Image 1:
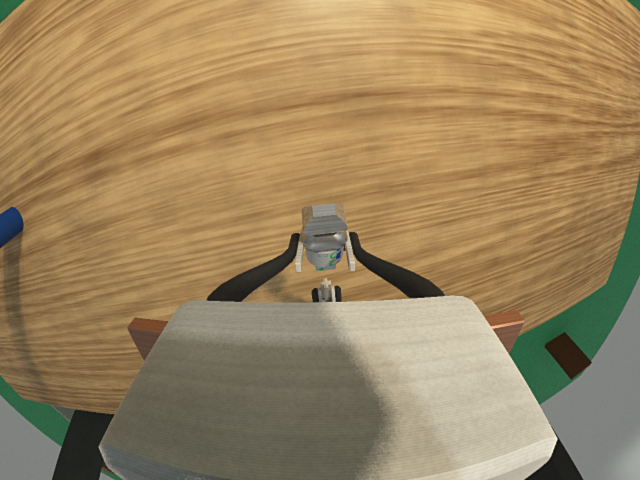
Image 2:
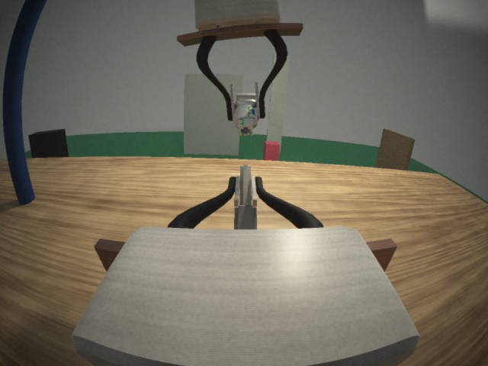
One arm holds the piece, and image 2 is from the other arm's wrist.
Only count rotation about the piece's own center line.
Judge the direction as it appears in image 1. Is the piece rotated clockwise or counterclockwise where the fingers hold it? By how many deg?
6° counterclockwise
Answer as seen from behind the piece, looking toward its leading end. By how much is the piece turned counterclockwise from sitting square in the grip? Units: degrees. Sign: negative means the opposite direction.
6
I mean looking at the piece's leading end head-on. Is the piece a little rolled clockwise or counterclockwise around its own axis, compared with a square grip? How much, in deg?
6° clockwise
